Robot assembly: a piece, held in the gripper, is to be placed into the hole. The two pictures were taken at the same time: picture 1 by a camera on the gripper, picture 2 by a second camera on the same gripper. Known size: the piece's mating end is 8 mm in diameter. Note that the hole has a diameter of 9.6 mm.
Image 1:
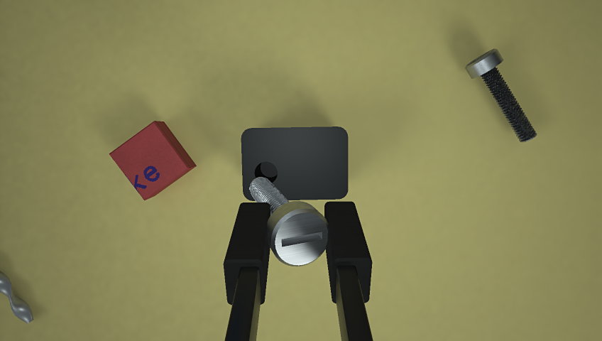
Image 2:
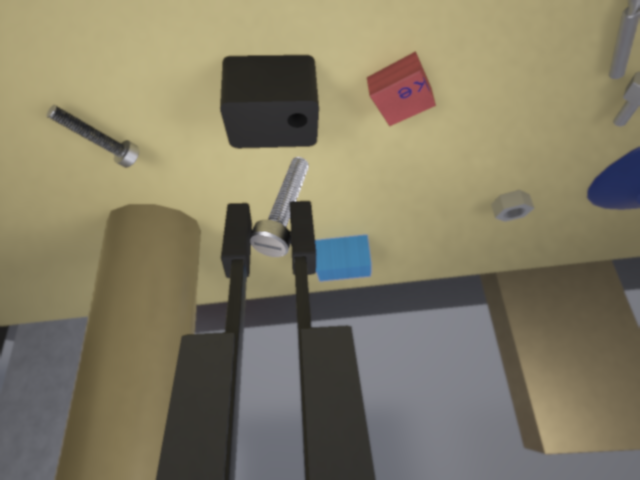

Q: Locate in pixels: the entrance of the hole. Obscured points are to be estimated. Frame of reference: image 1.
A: (266, 173)
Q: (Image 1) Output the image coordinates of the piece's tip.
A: (260, 187)
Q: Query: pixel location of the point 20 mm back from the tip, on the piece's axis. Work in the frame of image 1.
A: (275, 206)
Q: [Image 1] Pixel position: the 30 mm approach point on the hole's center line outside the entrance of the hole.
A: (259, 182)
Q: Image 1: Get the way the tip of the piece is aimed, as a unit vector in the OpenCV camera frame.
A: [-0.32, -0.24, 0.91]
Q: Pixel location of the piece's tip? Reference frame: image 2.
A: (300, 163)
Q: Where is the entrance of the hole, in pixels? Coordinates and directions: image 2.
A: (297, 120)
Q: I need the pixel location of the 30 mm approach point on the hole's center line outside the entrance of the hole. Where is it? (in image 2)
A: (300, 174)
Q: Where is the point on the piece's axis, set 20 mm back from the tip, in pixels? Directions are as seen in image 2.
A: (287, 197)
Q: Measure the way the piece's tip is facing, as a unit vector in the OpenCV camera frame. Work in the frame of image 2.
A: [0.24, -0.81, 0.53]
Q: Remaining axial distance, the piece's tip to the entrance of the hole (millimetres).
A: 26.0 mm
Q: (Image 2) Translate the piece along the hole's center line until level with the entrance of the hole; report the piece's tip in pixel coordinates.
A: (297, 116)
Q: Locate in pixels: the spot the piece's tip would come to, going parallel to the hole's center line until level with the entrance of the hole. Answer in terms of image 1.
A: (265, 178)
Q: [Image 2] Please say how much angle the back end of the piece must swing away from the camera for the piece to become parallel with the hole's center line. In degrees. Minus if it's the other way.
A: 10.1
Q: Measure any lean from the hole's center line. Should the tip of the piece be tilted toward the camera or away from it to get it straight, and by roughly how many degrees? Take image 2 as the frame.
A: Toward the camera, 10.1°
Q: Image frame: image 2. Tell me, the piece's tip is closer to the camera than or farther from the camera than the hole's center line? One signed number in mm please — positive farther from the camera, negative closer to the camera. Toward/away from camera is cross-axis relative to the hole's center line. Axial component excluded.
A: -2.3
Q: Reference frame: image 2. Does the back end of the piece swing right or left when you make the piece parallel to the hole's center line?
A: right
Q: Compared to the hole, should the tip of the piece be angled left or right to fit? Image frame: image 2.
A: Left.
